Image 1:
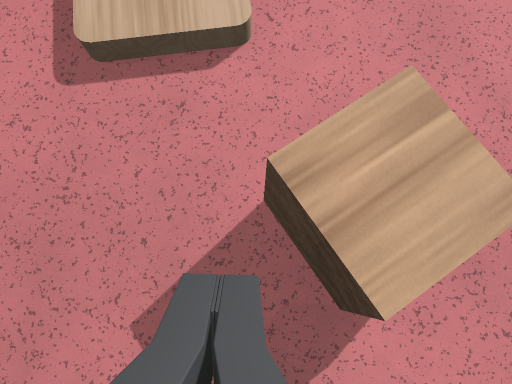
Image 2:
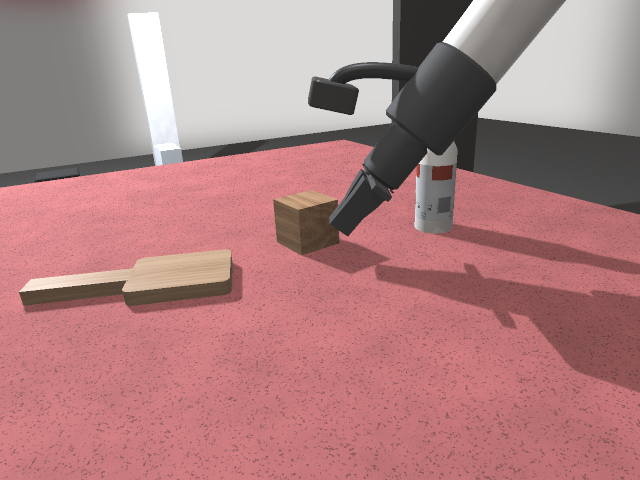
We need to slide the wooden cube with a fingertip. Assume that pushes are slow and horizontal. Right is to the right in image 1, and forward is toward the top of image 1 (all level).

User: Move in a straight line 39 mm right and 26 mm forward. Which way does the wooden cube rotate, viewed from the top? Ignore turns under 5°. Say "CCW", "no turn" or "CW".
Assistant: no turn

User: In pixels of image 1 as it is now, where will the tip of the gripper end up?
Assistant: (349, 218)

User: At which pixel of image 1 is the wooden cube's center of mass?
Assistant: (371, 202)

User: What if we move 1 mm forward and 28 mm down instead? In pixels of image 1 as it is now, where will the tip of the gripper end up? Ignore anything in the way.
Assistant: (228, 300)
